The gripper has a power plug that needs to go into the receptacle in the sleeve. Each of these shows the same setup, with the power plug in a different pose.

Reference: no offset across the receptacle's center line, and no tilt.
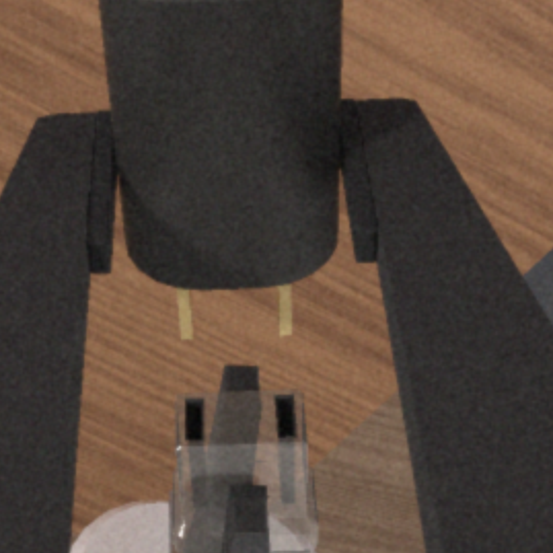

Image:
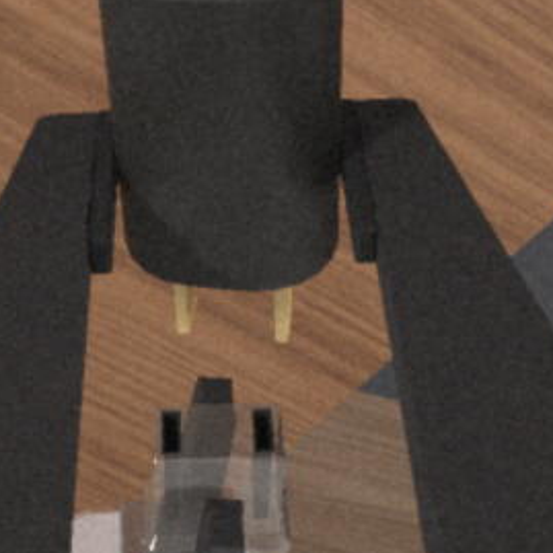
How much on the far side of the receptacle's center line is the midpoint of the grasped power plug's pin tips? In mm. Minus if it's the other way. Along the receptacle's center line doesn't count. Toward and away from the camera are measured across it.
2.3
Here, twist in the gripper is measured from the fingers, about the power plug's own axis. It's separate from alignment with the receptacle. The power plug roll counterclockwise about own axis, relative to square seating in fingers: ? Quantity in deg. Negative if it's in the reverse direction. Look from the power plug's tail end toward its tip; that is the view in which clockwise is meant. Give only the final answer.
-10.1
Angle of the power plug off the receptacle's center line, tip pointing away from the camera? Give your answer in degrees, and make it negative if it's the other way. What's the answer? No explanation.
0.4
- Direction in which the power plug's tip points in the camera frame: [0.06, 0.81, 0.58]

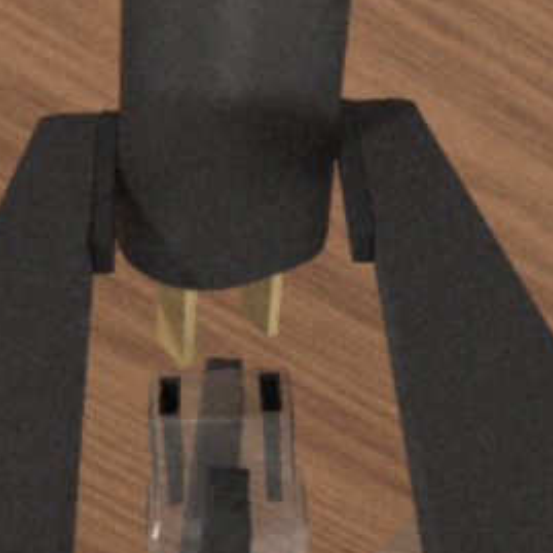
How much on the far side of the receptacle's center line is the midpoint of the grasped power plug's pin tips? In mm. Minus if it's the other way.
3.8
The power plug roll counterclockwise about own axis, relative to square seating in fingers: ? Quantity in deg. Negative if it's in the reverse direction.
31.8
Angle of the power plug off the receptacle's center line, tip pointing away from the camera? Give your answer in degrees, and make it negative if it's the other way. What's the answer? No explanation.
0.3
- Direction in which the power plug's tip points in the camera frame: [-0.03, 0.90, 0.44]

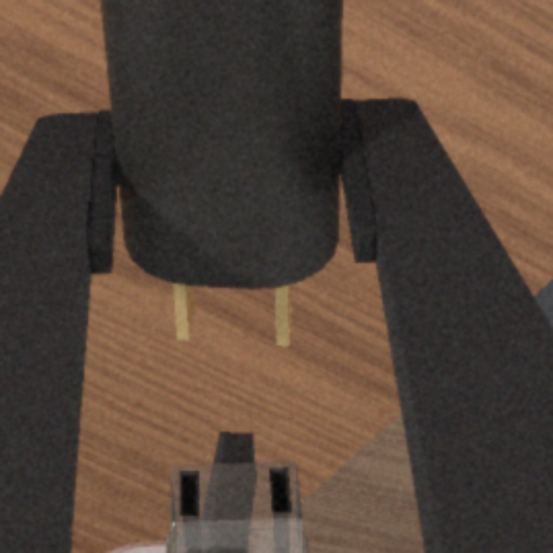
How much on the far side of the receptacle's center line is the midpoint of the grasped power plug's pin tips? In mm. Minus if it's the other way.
4.2
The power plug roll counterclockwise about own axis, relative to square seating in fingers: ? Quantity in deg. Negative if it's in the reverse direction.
-7.7
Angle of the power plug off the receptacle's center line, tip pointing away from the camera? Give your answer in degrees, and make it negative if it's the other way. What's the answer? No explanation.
-3.3
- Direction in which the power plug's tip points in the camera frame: [0.05, 0.84, 0.54]

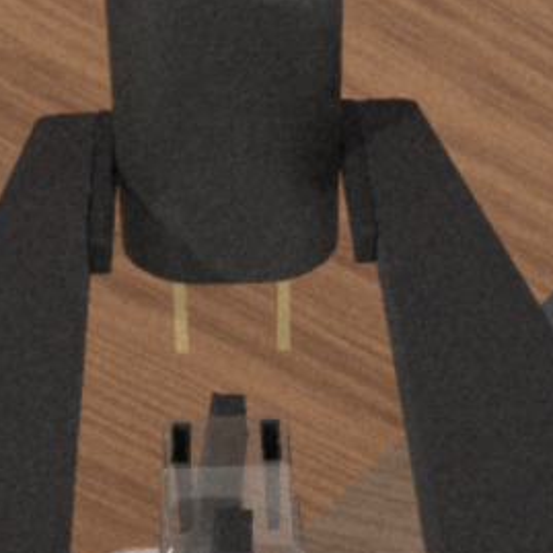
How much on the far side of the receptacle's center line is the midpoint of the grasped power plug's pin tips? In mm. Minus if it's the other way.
-5.4
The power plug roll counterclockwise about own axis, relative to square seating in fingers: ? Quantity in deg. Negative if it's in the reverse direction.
0.0
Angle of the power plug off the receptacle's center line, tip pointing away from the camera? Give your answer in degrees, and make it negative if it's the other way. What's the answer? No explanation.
-5.2
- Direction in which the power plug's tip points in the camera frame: [0.04, 0.89, 0.46]

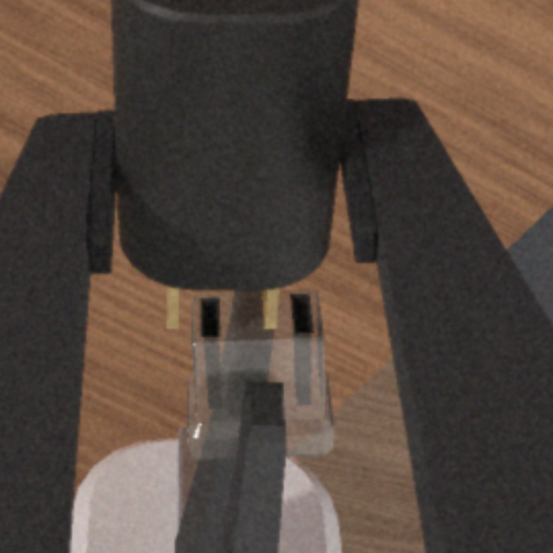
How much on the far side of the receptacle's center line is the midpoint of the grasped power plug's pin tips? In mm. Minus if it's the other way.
-5.6
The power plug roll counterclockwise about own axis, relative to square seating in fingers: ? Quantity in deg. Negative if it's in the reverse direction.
-0.1
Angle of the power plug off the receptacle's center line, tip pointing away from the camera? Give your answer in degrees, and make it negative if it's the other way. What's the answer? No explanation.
4.4
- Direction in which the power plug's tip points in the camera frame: [-0.01, 0.77, 0.64]

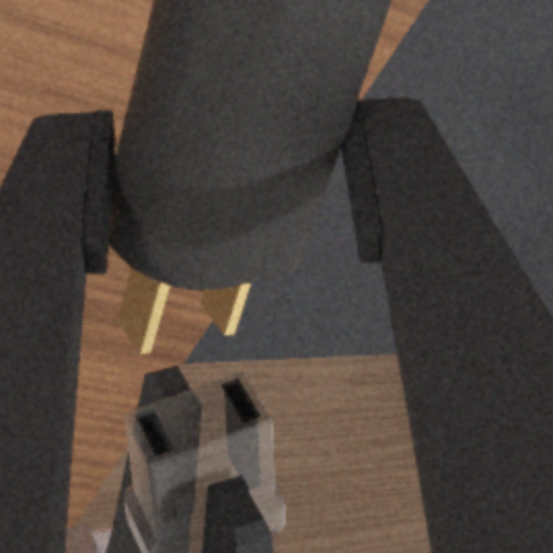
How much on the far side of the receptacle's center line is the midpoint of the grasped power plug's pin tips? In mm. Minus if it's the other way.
0.5
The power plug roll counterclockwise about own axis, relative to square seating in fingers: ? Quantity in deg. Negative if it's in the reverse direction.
31.0
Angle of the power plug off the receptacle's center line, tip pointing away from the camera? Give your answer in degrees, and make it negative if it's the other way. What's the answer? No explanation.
-5.3
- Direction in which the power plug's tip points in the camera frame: [-0.23, 0.85, 0.48]

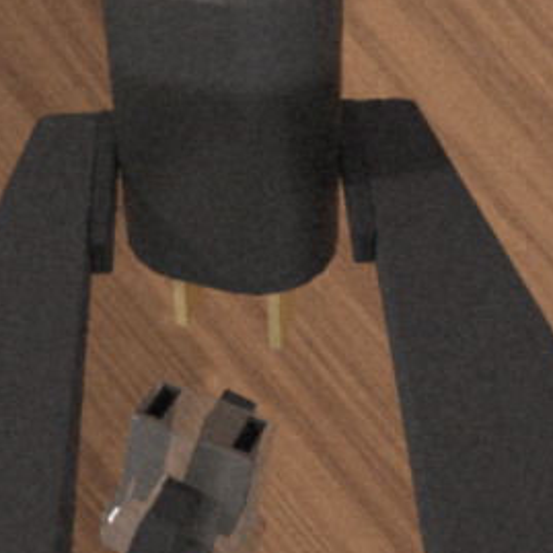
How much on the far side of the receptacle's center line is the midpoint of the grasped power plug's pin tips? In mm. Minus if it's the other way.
0.9
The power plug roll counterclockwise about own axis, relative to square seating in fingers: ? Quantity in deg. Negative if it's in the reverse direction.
-21.2
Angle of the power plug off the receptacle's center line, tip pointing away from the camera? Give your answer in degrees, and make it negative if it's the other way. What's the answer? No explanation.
12.3
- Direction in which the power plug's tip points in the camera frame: [0.06, 0.81, 0.58]
